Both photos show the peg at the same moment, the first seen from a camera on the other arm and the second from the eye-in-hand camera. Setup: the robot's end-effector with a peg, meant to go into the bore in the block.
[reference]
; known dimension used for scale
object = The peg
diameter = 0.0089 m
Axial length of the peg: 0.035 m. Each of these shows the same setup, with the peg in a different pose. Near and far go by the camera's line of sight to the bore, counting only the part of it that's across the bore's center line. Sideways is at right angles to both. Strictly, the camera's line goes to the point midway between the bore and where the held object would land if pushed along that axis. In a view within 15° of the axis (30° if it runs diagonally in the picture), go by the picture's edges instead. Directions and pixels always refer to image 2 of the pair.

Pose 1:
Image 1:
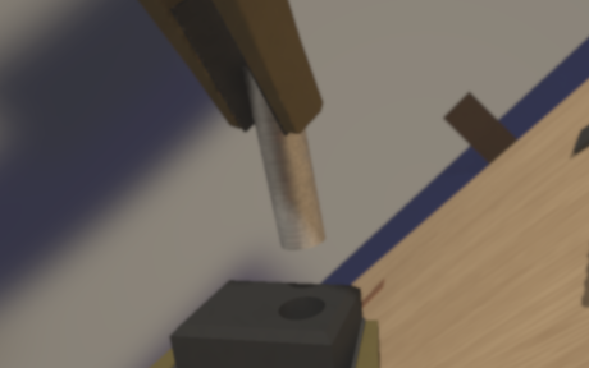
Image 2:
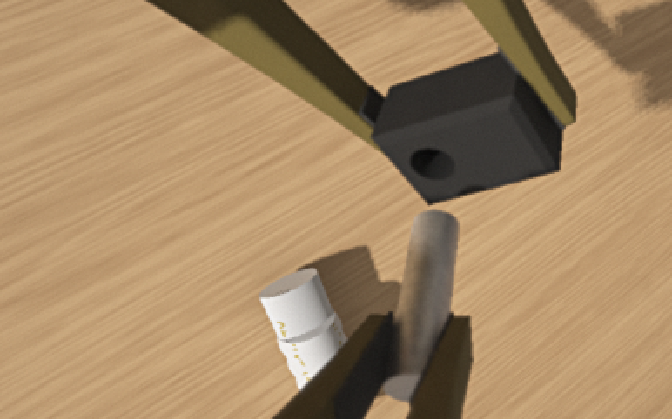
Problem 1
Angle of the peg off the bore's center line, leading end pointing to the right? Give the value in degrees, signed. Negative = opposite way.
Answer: -4
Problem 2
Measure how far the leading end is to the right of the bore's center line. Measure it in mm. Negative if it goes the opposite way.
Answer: +3.6
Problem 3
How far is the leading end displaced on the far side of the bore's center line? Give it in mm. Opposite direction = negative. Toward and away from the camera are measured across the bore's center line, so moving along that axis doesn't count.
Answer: +3.6
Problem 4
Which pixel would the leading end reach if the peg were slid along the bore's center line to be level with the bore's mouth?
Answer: (447, 180)
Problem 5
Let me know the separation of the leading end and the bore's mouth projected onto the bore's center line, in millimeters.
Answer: 12.2

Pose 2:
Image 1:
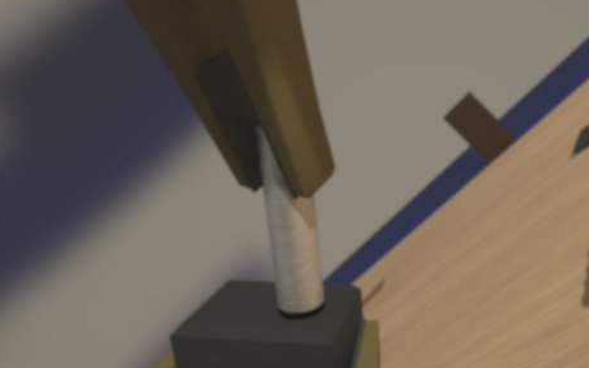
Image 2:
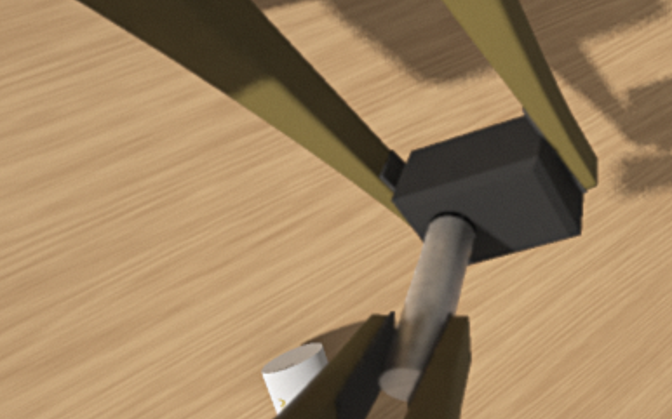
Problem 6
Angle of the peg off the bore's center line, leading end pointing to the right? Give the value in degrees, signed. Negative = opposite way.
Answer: 0
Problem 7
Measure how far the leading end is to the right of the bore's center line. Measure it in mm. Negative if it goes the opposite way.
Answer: 0.0
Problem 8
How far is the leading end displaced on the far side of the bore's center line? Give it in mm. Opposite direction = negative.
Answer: 0.0
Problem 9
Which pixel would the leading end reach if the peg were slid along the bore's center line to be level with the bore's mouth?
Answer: (453, 228)
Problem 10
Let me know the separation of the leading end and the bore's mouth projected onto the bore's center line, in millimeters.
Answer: 1.5

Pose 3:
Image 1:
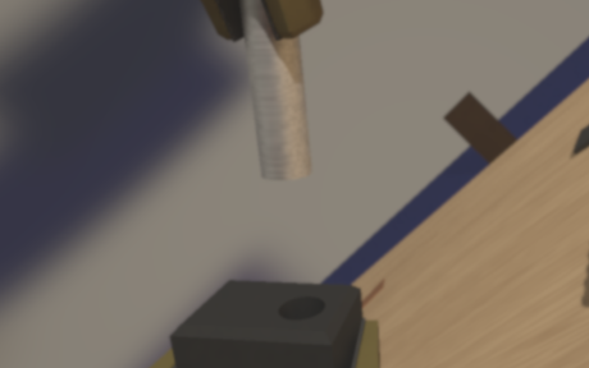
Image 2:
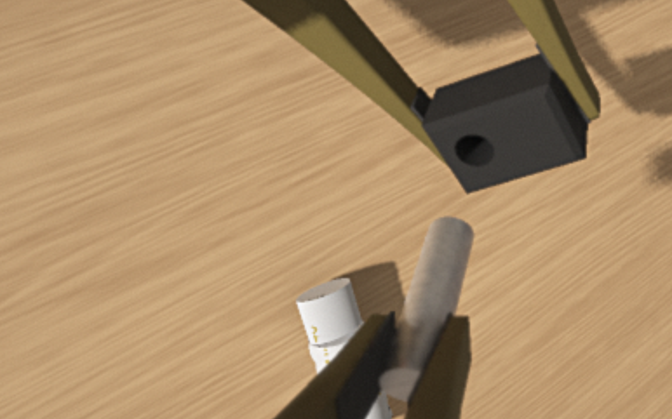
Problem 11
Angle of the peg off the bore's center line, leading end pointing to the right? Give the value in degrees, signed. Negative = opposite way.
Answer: 0
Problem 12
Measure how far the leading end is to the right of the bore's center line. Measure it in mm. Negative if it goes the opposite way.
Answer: 0.0
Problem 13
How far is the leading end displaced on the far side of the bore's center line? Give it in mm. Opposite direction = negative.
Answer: 0.0
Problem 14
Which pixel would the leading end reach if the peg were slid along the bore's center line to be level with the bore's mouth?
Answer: (474, 150)
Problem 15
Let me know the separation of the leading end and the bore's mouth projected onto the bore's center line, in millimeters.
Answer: 27.6

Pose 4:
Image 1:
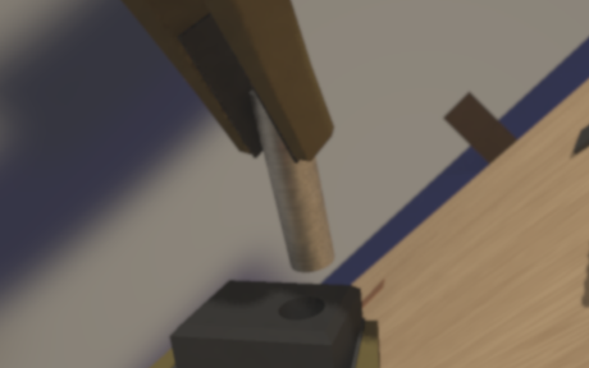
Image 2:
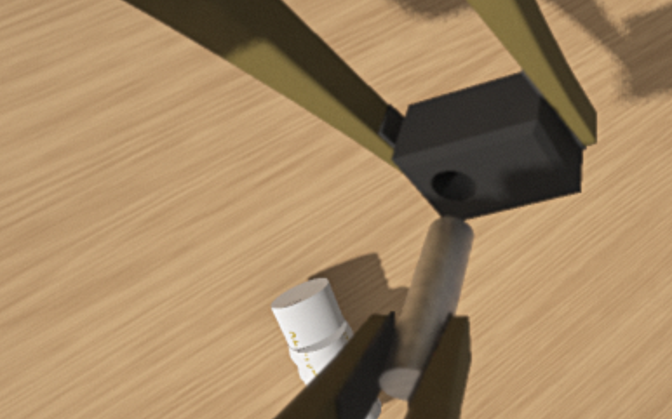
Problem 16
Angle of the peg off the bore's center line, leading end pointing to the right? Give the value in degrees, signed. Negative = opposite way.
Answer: +3
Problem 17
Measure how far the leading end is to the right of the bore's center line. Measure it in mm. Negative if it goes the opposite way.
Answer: +1.5
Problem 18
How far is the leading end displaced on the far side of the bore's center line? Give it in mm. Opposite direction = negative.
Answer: +4.4
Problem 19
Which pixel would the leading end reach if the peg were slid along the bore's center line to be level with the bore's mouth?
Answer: (458, 201)
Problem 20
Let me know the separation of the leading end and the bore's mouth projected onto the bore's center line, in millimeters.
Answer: 8.4

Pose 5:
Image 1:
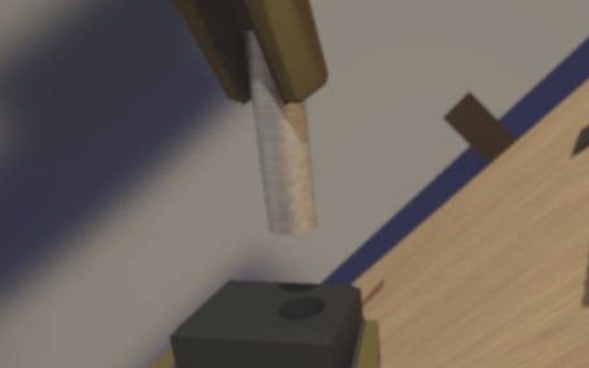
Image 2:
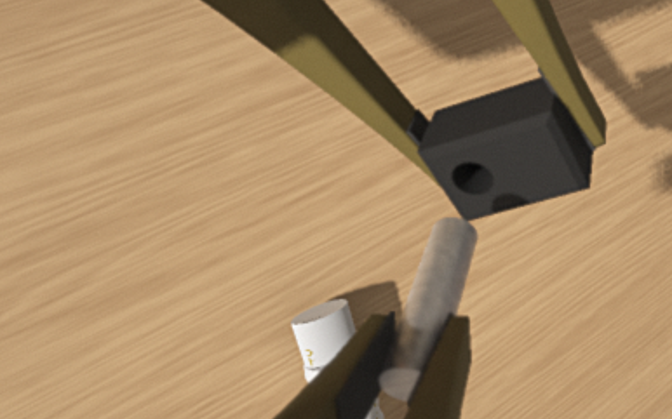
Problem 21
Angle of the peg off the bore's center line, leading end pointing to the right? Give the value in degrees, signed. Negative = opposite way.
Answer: 0
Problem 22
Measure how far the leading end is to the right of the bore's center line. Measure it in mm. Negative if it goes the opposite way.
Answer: -0.1
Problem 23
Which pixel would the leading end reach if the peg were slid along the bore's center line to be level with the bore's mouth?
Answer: (472, 178)
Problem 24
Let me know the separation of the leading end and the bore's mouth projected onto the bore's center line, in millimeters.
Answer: 17.5
